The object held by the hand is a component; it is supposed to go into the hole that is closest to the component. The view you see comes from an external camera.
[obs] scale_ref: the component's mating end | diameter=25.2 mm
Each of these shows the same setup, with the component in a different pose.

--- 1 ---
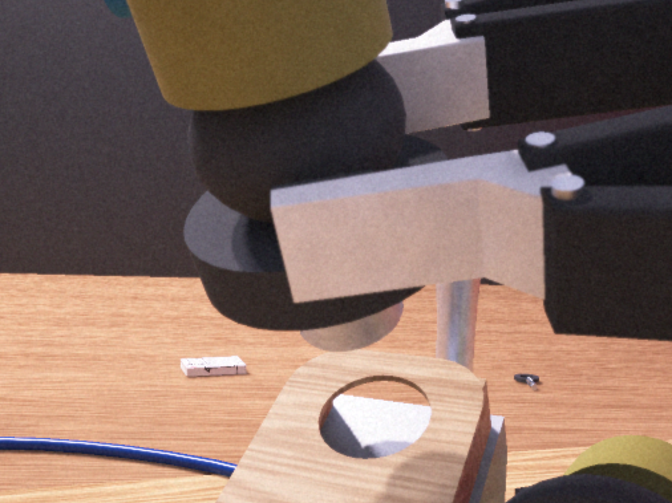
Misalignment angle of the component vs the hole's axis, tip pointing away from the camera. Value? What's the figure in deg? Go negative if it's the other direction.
-2
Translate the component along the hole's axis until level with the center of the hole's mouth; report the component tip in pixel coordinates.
[372, 406]
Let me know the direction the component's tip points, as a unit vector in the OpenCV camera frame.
[0.22, 0.82, 0.53]

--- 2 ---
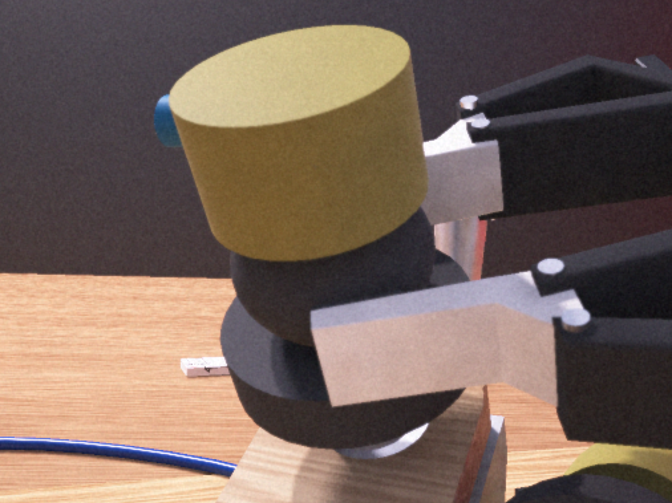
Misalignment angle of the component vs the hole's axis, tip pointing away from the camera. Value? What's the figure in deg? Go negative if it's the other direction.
0
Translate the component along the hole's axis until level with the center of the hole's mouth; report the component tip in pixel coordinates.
[371, 417]
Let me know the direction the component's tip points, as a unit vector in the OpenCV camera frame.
[0.17, 0.80, 0.57]
